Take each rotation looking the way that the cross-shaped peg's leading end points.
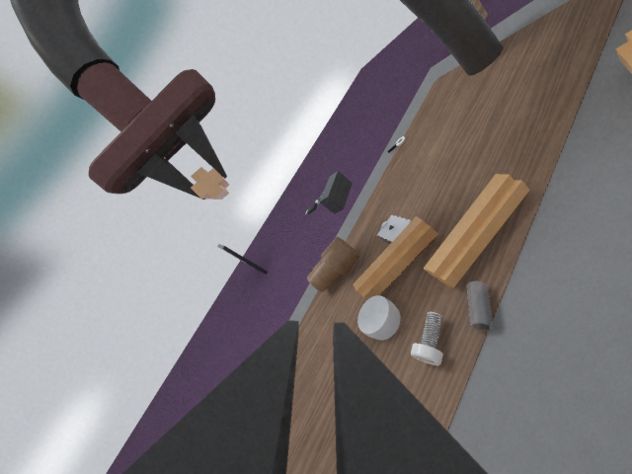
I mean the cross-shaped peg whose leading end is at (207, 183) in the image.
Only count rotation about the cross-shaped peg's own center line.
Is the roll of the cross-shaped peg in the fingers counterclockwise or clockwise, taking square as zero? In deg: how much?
4.7° counterclockwise
